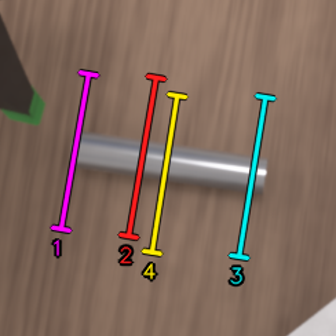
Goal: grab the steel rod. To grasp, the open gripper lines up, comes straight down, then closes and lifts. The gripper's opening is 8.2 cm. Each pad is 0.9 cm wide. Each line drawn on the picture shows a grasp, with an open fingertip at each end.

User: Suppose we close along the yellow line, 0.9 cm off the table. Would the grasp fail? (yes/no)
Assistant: no
